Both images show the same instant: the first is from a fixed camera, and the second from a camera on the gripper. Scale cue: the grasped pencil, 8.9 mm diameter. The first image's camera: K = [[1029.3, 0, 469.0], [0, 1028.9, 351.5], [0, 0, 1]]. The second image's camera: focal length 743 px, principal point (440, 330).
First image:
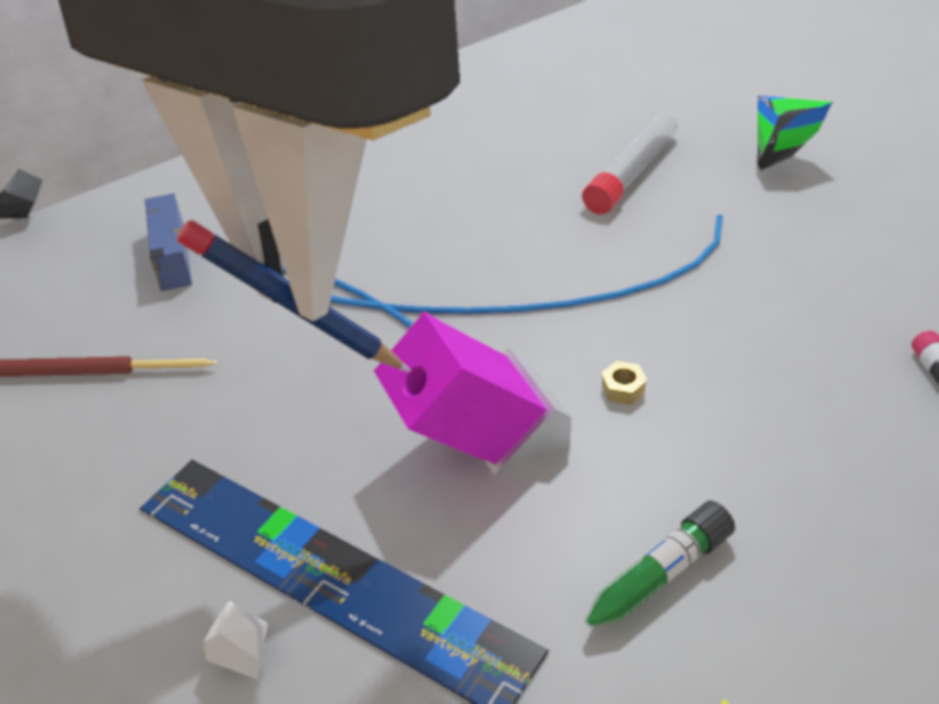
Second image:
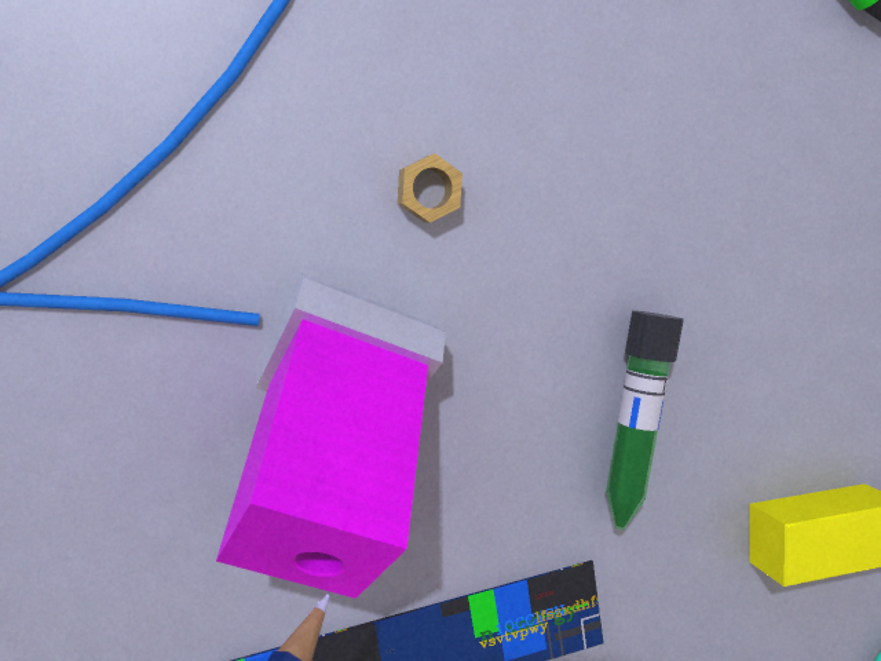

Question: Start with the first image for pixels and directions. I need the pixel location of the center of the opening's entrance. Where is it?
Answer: (414, 381)
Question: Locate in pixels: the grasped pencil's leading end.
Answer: (409, 371)
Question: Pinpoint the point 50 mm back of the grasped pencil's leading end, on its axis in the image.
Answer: (294, 299)
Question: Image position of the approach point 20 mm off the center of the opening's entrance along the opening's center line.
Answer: (376, 364)
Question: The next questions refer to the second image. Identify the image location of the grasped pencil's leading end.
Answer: (328, 595)
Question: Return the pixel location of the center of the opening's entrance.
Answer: (319, 564)
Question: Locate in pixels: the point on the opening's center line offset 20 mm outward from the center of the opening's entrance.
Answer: (300, 655)
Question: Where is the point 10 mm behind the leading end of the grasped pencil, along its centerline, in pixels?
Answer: (305, 636)
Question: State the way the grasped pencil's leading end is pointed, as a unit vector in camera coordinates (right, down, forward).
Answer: [0.35, -0.59, 0.72]
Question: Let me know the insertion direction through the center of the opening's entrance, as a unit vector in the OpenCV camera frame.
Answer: [0.08, -0.73, 0.68]
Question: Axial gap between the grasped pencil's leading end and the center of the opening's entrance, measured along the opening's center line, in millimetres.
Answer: 7.9 mm
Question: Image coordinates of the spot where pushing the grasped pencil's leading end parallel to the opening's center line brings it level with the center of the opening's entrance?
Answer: (334, 560)
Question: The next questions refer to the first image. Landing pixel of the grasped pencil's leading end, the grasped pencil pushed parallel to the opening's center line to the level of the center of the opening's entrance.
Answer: (423, 377)
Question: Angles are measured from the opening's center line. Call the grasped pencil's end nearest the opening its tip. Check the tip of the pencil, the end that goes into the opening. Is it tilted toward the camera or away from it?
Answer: Toward the camera
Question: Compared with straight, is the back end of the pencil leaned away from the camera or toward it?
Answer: Away from the camera
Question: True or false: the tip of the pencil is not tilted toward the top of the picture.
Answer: True
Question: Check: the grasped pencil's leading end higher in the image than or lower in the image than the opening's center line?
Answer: higher
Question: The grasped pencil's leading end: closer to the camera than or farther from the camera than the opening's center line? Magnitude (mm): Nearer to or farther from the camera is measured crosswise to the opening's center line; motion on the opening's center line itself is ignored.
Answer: closer, 3.7 mm
